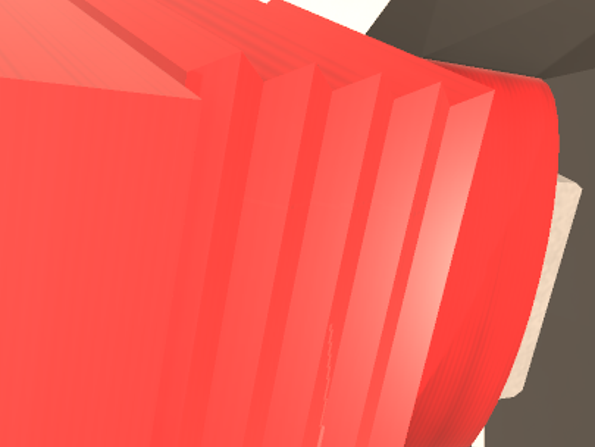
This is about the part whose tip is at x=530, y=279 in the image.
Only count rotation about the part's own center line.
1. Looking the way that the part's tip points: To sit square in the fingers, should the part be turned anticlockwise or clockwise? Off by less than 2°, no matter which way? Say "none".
Anticlockwise
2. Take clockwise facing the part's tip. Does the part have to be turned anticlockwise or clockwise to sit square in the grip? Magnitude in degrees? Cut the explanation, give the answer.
Clockwise, 24°
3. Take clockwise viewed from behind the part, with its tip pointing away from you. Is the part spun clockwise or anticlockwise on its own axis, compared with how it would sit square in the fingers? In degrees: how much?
Clockwise, 24°
